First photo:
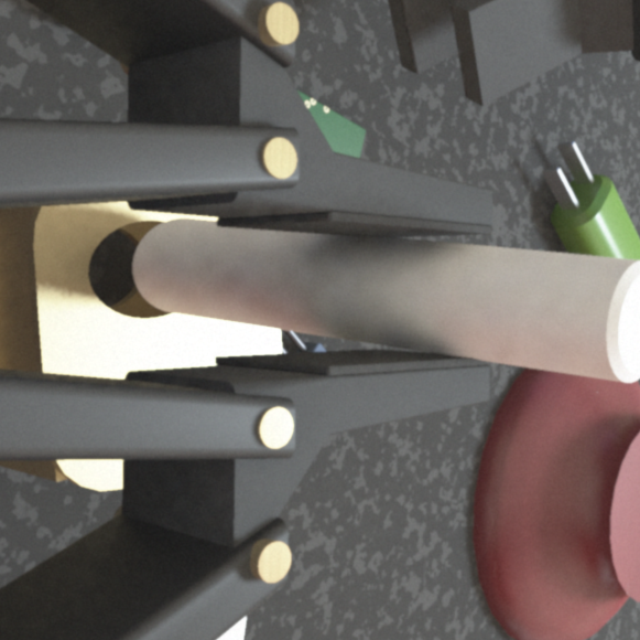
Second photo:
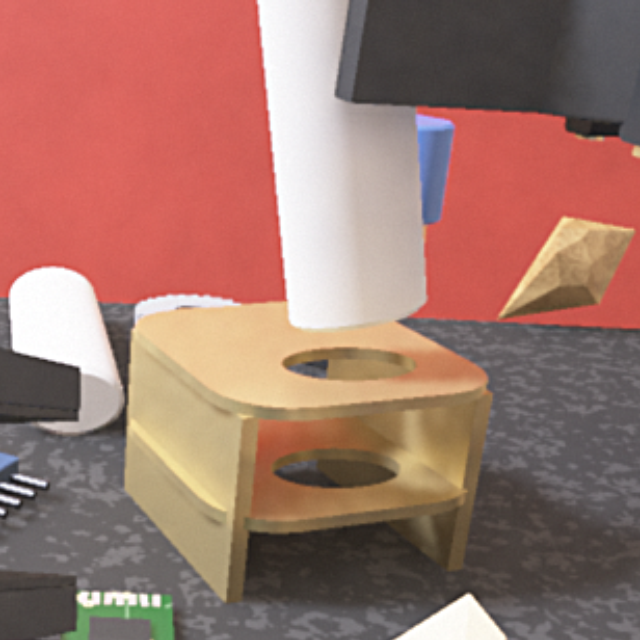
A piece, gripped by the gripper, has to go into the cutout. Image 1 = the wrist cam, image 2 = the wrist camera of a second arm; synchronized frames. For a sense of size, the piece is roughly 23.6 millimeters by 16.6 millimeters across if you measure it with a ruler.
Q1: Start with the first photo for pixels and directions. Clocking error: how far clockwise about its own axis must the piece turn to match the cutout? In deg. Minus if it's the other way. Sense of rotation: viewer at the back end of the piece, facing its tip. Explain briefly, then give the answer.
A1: Across its tip, its midline runs from (176, 305) to (182, 224)
Matched to the cutout, that would run from (180, 305) to (179, 224)
So it's rolled about 6° clockwise
=> -6
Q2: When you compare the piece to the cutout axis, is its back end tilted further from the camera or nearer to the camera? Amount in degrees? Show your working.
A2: If it were straight, the piece would be seen about 35° from end-on
It's seen about 46° from end-on
Its back end leans 46 - 35 = 11° further from the camera, so its tip points nearer to the camera
=> 11 degrees further
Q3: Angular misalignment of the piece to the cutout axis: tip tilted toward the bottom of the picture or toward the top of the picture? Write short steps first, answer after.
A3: Tip at (179, 265)
50 mm back along its center line: (425, 295)
If it were straight, that would be at (390, 270)
The difference has a component of 25.1 px toward the bottom of the picture
At about 6.8 px/mm, that's 25.1 / 6.8 = 3.7 mm
Its back end leans asin(3.7 / 50) = 4° that way, so its tip points toward the top of the picture
=> up
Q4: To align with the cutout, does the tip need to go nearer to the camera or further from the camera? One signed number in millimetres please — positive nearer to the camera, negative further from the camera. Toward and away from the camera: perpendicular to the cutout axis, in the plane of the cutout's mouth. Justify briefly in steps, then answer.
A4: The first photo: tip at (179, 265), cutout at (151, 269)
The second photo: tip at (358, 316), cutout at (349, 363)
Let g be the gap along the axis, d the offset away from the first photo's camera, and s the offset downward in the first photo
s ≈ -0.9 mm
In the first photo it looks 4.7 mm out along the axis: 0.56 g + 0.83 d = 4.7
In the second photo it looks 8.1 mm out along the axis: 0.95 g - 0.14 d + 0.27 s = 8.1
Solving: g = 8.7 mm, d = -0.2 mm
=> -0.2
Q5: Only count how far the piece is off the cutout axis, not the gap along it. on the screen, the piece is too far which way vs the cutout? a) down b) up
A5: b
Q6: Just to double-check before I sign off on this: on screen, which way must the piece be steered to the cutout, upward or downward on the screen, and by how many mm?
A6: Downward, 0.9 mm
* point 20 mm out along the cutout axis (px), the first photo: (221, 271)
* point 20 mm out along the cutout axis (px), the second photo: (363, 249)
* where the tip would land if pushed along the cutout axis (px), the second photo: (352, 365)
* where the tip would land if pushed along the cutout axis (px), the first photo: (150, 264)
